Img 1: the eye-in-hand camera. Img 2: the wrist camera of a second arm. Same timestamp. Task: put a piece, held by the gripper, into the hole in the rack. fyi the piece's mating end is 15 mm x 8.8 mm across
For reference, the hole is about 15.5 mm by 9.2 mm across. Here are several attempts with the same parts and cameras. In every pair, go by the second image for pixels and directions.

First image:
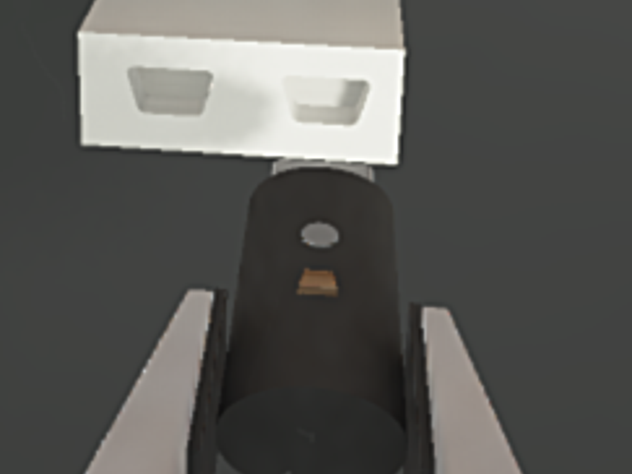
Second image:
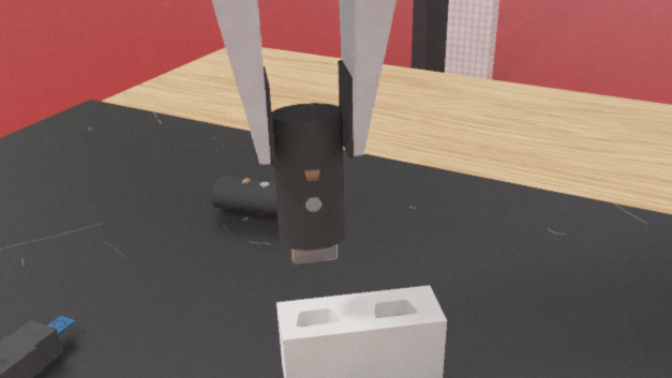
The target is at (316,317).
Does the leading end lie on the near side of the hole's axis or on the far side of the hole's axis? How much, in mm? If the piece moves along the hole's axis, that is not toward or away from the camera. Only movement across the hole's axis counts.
0.0 mm
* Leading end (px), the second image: (313,255)
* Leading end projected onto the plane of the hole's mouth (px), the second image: (316,317)
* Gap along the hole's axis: 25.4 mm

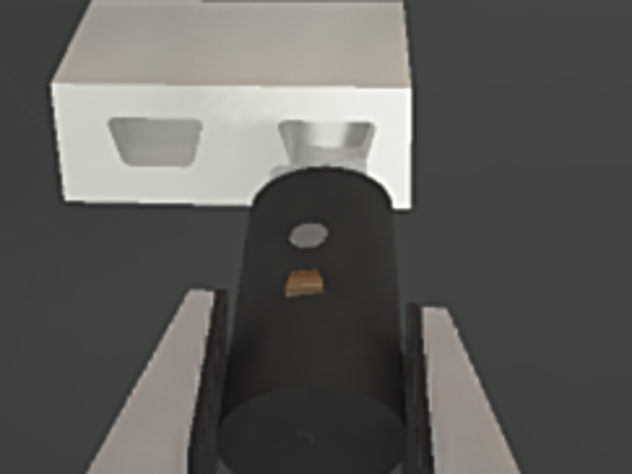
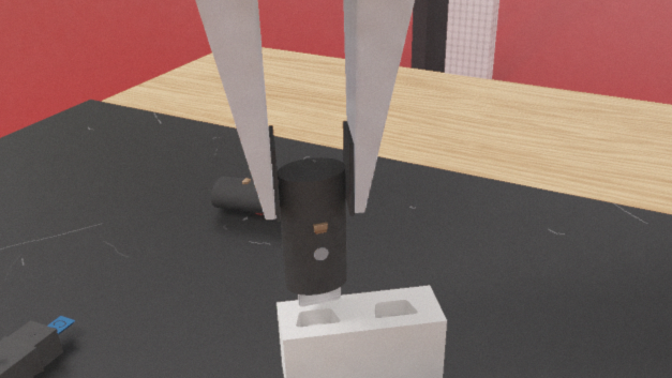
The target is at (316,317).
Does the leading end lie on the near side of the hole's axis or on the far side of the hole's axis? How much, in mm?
Far side, 2.0 mm
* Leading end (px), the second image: (317,296)
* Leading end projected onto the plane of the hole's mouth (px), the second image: (318,313)
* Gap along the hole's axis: 7.5 mm

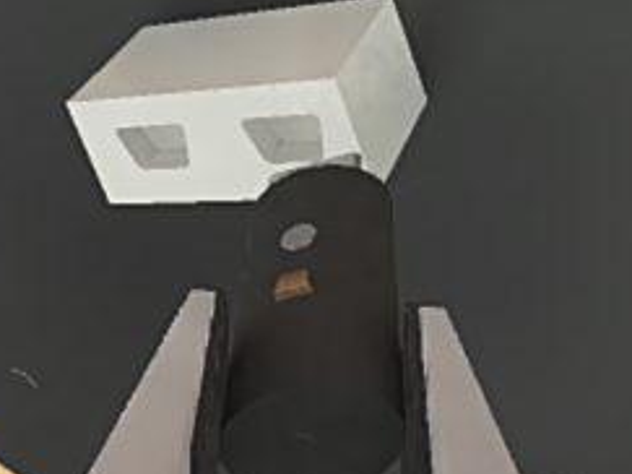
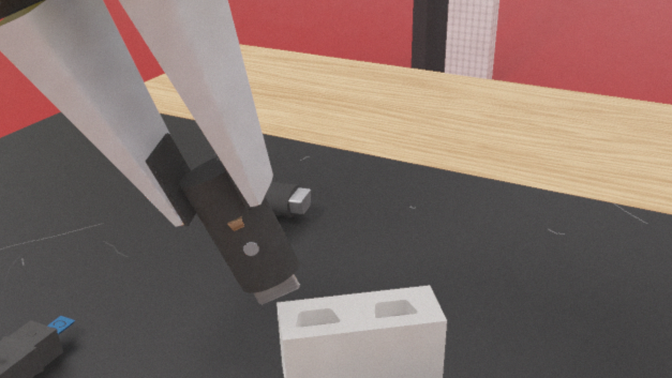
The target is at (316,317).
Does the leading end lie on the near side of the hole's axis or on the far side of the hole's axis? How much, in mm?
Near side, 0.9 mm
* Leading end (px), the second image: (279,290)
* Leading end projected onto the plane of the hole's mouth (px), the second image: (281,321)
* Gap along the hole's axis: 13.1 mm
